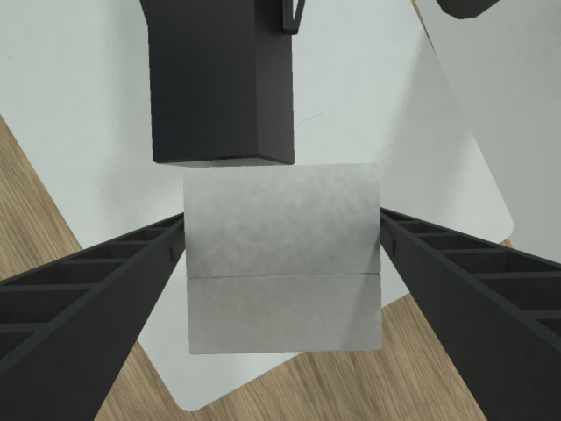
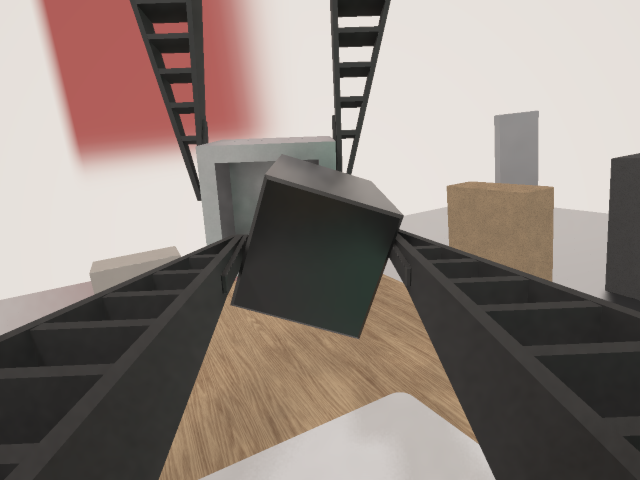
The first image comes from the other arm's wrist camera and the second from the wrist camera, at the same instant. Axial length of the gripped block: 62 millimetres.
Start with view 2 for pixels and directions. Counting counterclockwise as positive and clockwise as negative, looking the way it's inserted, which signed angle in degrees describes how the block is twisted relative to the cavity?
-19°

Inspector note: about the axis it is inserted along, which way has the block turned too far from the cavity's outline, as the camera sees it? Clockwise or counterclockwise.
clockwise

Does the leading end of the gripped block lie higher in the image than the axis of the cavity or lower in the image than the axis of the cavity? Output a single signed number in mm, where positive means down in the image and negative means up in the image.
-1.1

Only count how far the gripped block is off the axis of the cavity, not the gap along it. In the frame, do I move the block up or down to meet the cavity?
down

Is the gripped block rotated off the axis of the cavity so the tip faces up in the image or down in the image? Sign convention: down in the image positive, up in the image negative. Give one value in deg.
0

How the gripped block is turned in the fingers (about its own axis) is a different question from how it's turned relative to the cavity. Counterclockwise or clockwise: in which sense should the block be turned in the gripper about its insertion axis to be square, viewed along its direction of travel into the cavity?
Counterclockwise

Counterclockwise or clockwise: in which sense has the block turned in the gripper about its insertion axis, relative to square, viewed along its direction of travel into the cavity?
Clockwise

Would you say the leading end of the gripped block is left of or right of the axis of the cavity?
right

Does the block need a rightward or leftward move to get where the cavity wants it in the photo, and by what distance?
Leftward, 17.1 mm
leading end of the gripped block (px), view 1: (229, 164)
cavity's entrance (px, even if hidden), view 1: (280, 171)
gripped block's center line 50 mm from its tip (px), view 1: (225, 13)
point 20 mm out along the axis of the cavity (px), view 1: (279, 112)
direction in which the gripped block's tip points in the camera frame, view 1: [0.02, 1.00, 0.04]
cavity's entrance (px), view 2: (270, 212)
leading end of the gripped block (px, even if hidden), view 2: (313, 210)
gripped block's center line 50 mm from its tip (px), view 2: (314, 248)
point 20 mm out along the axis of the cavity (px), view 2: (265, 224)
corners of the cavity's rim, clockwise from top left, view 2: (214, 163), (318, 159), (322, 258), (224, 262)
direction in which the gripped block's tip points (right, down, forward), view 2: [-0.02, -0.27, 0.96]
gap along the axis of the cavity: 2.8 mm
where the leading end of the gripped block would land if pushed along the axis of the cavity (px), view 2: (313, 209)
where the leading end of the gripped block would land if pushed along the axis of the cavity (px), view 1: (230, 173)
